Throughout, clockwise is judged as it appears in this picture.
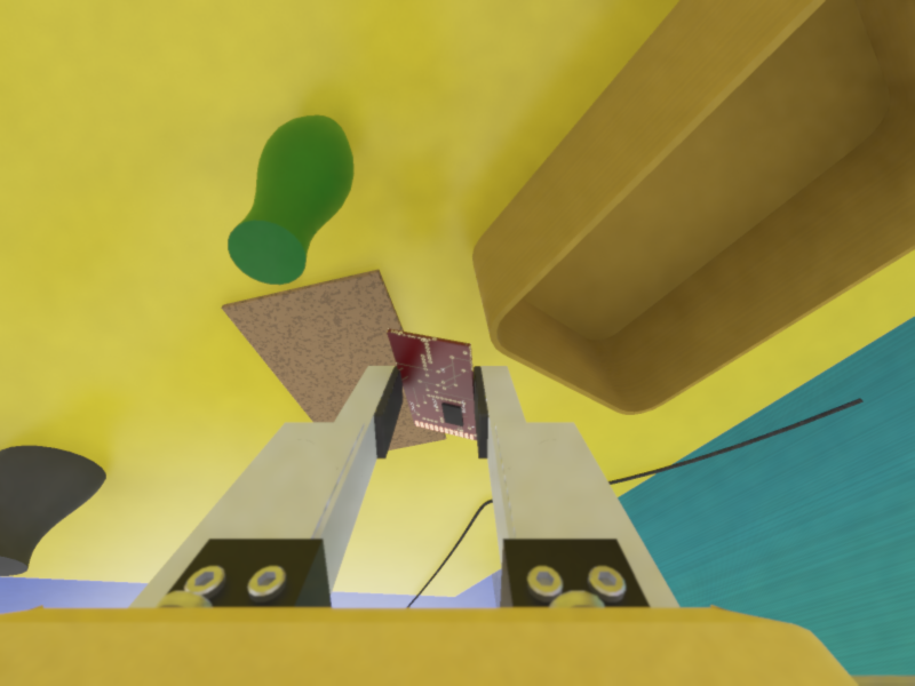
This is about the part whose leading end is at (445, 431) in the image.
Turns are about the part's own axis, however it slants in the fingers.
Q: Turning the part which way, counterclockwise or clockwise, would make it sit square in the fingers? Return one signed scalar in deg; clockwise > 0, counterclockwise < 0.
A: -18
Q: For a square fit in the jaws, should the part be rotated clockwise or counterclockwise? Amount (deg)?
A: Counterclockwise, 18°
